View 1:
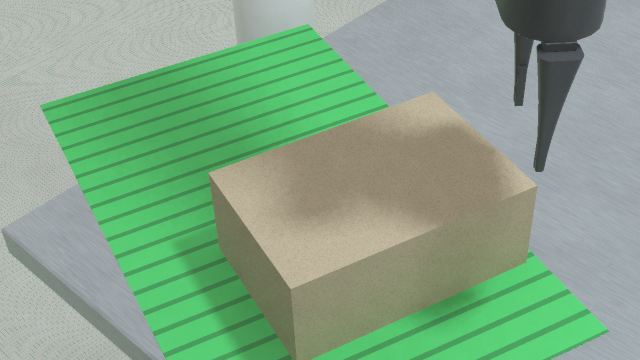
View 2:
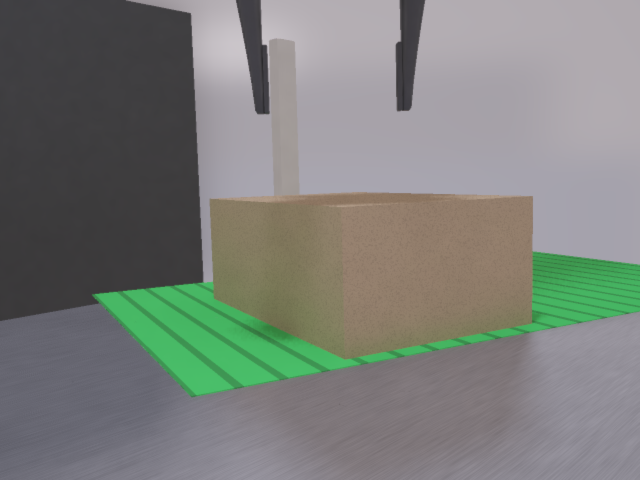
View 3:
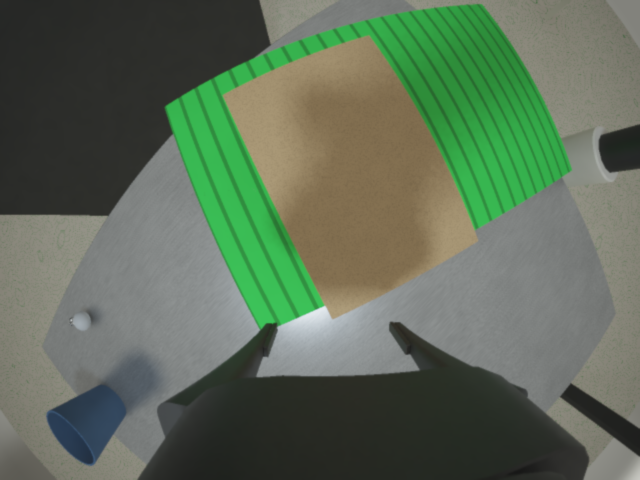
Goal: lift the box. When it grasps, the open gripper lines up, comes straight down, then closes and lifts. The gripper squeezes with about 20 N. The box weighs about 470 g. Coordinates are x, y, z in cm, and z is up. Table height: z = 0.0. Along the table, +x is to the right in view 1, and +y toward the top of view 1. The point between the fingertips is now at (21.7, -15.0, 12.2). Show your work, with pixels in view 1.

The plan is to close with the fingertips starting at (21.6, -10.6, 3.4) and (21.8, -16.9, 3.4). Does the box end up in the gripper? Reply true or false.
Open fingertips: (505, 190) and (521, 250)
Their height above the table: 3.4 cm
Way in: clear.
The fingers overlap it by 4.1 cm from their tips.
They meet a corner or a slope.
That's too steep for friction to hold.
Answer: false
